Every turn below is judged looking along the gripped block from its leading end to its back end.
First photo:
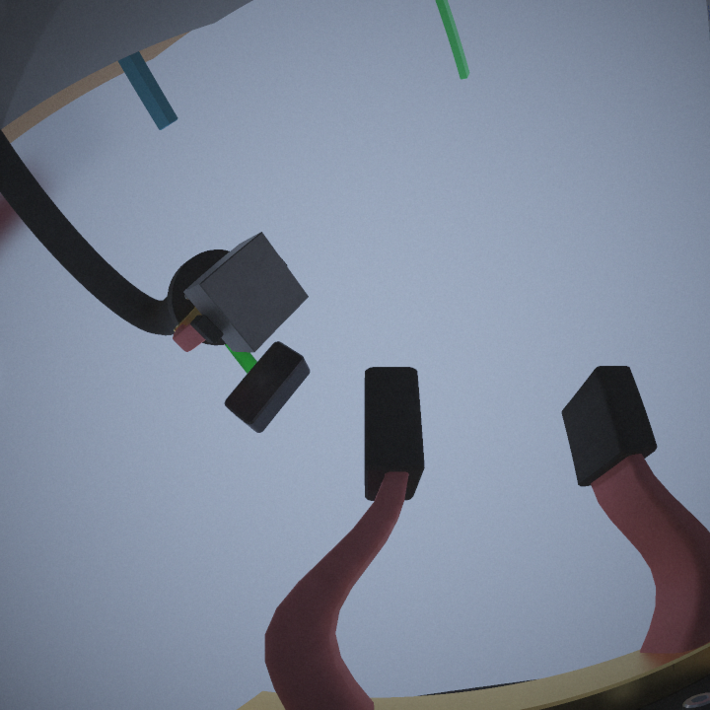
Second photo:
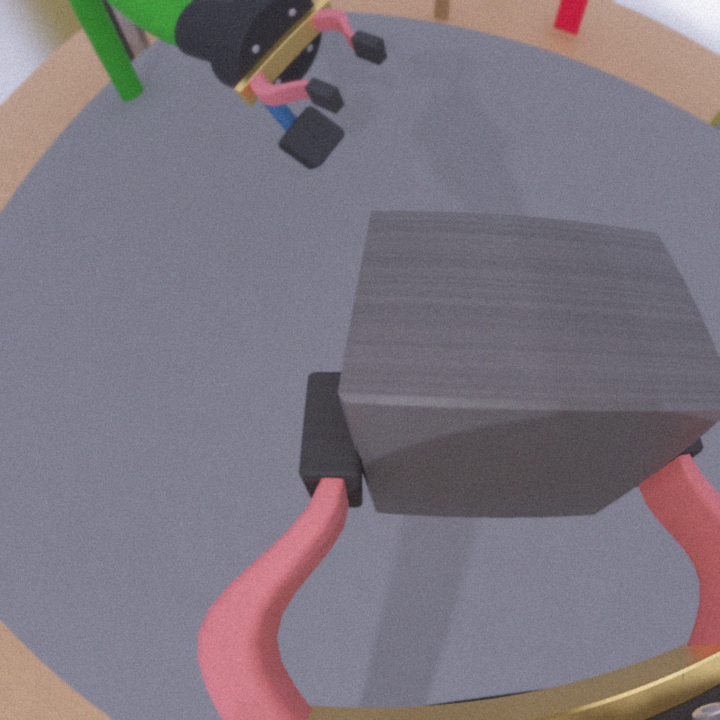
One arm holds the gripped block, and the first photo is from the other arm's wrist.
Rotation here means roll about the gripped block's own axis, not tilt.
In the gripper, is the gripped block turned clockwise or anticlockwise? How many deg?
5° clockwise
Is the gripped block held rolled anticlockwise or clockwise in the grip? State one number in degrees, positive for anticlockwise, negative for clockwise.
-5
